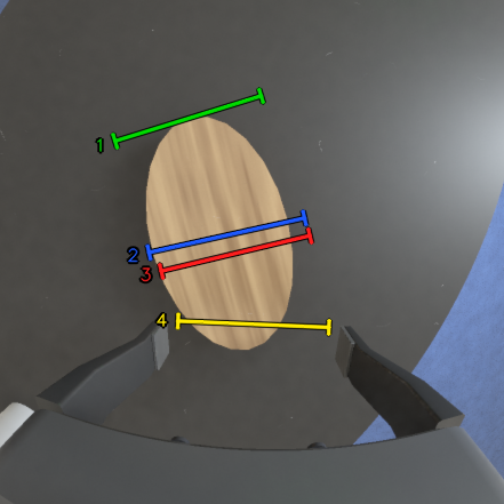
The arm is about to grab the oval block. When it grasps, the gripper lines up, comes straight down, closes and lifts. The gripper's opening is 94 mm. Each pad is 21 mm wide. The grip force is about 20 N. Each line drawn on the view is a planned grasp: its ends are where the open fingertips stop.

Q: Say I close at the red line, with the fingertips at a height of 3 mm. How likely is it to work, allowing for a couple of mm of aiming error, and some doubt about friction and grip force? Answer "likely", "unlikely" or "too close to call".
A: likely
